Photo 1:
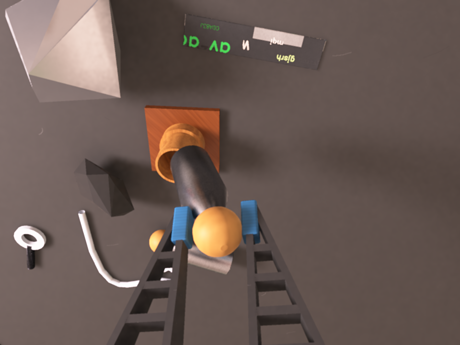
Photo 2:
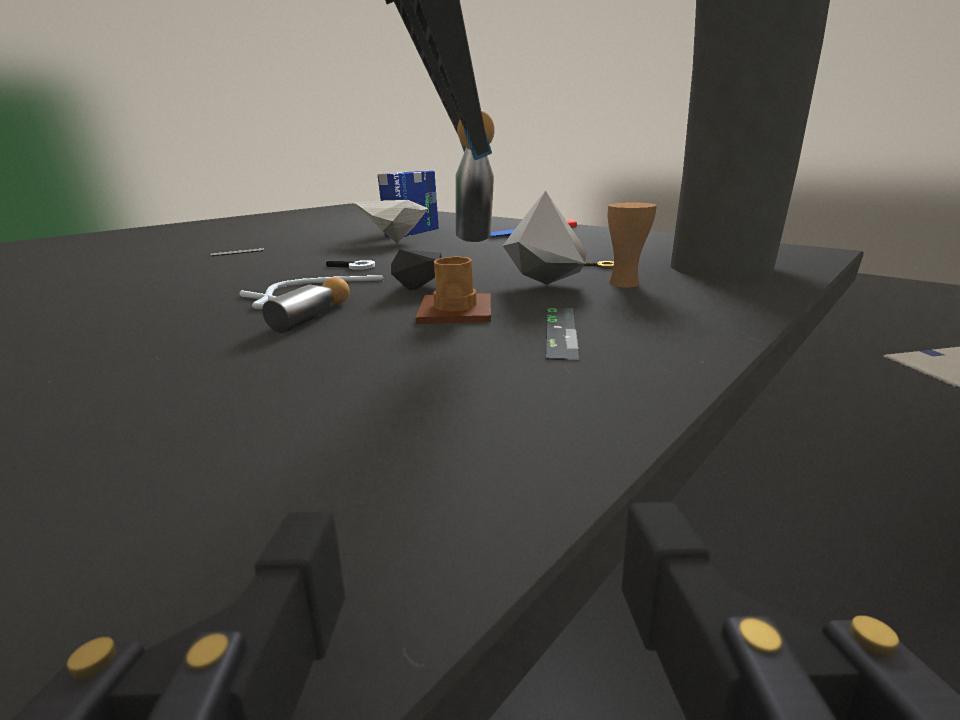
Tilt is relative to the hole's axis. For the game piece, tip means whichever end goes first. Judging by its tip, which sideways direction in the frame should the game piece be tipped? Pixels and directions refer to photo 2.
Right
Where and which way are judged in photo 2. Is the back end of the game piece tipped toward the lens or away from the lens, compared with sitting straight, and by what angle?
Toward the lens, 19°
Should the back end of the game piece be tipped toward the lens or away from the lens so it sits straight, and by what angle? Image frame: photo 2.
Away from the lens, 19°
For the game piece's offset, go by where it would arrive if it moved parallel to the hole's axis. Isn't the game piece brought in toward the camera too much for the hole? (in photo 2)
Yes
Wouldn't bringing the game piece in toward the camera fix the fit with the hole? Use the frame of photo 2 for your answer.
No
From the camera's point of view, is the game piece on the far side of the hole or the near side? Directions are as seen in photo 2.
The near side
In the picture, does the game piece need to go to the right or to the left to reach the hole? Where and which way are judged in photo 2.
It needs to go to the left.
